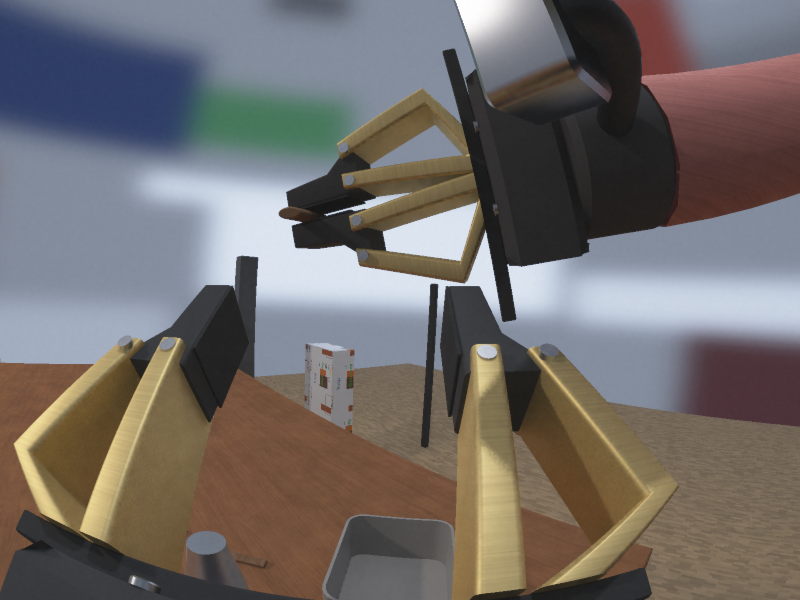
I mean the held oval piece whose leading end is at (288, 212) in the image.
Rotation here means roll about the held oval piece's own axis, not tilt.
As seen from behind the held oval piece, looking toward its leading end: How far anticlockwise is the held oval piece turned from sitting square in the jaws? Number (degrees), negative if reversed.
13
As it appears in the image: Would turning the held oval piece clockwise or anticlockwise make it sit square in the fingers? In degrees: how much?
13° anticlockwise
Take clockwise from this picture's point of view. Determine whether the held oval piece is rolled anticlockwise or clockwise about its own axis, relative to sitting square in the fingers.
clockwise
